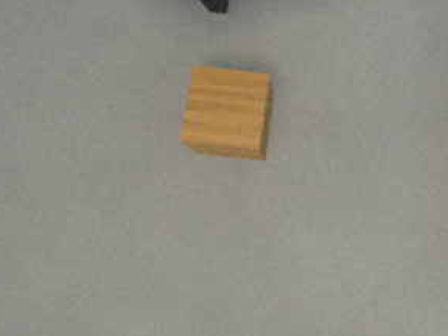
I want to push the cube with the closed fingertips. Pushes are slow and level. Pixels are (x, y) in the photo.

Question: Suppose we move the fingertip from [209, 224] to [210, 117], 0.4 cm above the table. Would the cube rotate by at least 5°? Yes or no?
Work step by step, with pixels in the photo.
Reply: In the photo, it goes mostly up.
The center of mass is at [231, 116]. Projected to the push's height, it's at [235, 122].
The push's line passes left of the center of mass.
Pushing up, left of the center of mass, turns it clockwise.
Answer: Yes
